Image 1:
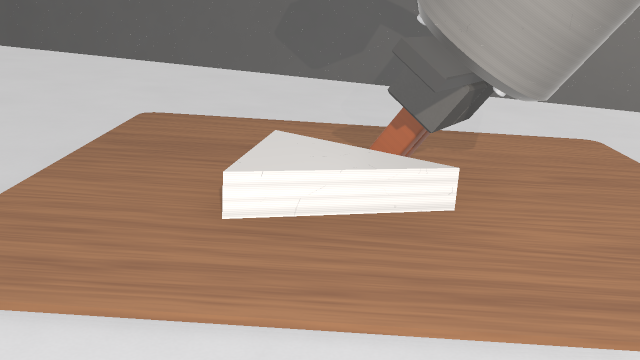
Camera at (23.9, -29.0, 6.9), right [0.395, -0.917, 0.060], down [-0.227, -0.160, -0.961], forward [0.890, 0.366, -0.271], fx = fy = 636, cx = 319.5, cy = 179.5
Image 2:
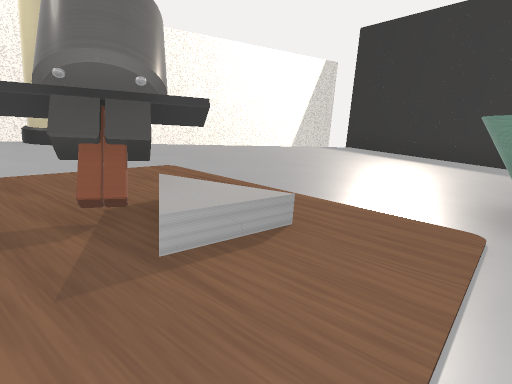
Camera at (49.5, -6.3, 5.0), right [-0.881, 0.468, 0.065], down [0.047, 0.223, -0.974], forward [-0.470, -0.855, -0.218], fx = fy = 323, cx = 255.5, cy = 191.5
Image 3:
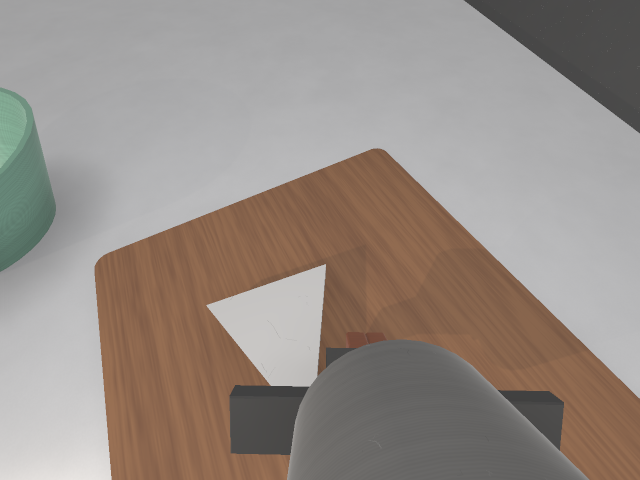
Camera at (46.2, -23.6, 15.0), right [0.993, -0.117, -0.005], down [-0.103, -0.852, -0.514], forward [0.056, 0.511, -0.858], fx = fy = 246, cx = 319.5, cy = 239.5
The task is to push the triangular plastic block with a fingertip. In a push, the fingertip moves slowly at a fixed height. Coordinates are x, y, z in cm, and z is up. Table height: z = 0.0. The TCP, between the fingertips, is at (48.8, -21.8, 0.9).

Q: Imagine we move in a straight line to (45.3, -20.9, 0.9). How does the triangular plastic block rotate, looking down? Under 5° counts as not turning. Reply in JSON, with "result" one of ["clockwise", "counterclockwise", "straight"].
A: {"result": "straight"}

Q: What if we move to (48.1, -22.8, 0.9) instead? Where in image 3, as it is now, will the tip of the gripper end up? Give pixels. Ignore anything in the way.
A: (354, 364)

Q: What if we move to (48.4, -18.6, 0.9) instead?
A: (347, 286)

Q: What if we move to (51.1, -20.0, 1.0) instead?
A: (397, 303)
